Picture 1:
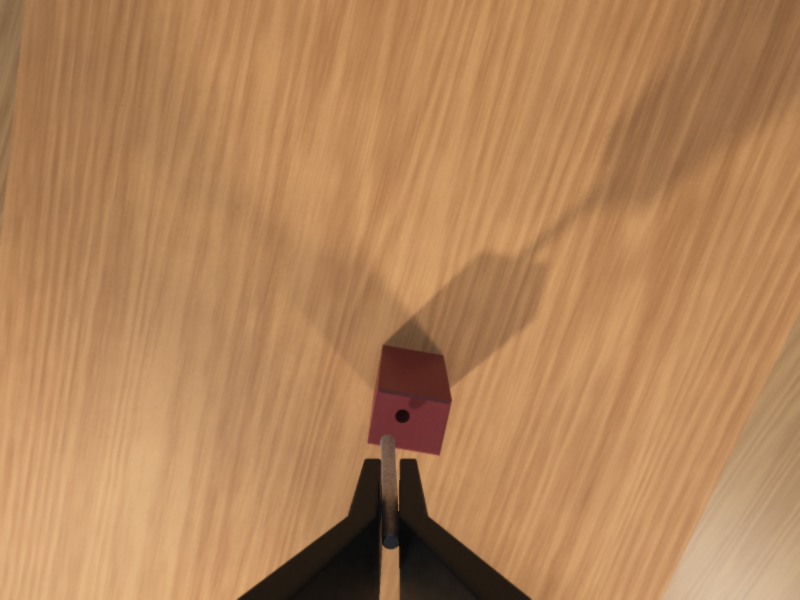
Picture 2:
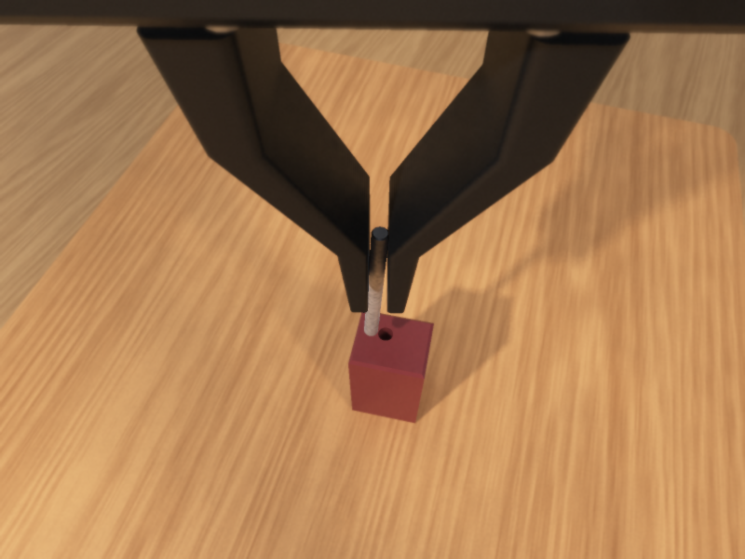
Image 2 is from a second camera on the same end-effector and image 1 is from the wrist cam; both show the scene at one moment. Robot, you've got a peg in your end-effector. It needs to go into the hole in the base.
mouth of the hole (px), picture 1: (402, 416)
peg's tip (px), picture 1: (387, 439)
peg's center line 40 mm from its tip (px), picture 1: (390, 527)
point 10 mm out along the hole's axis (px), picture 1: (402, 432)
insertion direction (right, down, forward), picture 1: [0.01, -0.26, 0.97]
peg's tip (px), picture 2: (371, 330)
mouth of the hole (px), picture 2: (385, 334)
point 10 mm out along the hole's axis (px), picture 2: (386, 317)
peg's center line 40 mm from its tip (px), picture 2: (379, 246)
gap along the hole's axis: 0.84 cm
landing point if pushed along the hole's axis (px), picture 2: (371, 343)
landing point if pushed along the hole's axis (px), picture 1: (388, 426)

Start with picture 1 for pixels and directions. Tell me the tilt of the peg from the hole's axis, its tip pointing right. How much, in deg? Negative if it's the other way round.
-3

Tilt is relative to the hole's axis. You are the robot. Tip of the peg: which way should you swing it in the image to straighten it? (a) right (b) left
a

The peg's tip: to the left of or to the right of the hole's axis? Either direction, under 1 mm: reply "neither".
left

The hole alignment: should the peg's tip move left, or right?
right

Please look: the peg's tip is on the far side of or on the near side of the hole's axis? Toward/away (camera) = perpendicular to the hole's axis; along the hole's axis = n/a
far side

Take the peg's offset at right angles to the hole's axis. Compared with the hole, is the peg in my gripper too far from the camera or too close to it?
It's too far from the camera.
